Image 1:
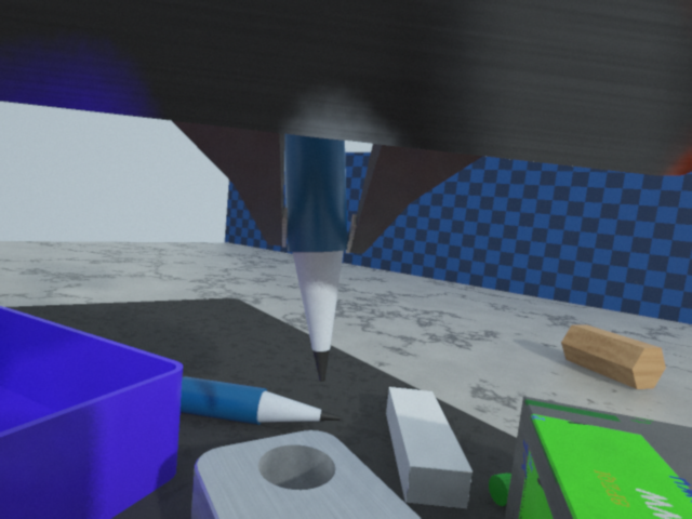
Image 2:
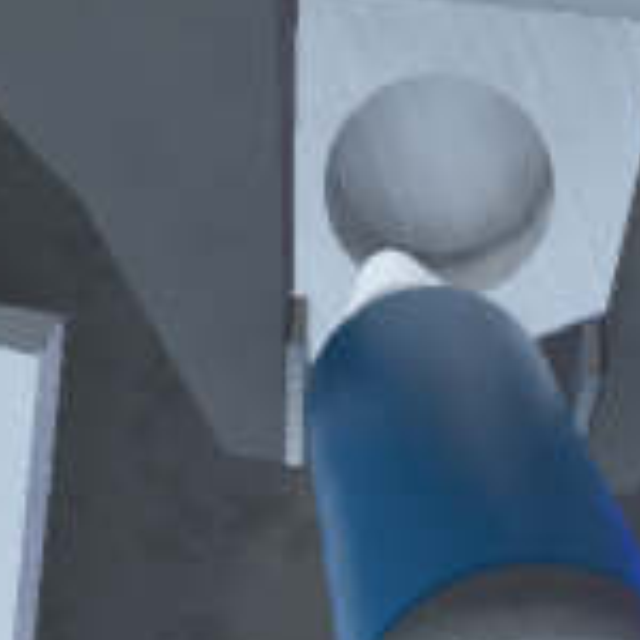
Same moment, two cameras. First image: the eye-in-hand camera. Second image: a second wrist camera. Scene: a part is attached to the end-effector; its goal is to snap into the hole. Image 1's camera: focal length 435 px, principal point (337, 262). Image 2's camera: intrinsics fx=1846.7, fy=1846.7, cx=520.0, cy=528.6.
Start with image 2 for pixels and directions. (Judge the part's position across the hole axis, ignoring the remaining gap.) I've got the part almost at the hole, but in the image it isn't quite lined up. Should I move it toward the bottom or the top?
bottom
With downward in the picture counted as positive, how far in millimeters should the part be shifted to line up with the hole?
+2 mm
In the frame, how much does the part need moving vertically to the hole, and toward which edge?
2 mm, toward the bottom edge
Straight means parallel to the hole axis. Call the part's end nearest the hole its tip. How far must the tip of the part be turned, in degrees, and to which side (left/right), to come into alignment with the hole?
7 degrees, right
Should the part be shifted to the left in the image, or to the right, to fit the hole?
It should be shifted to the right.
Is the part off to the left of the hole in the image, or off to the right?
It's off to the left.
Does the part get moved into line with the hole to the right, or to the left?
right
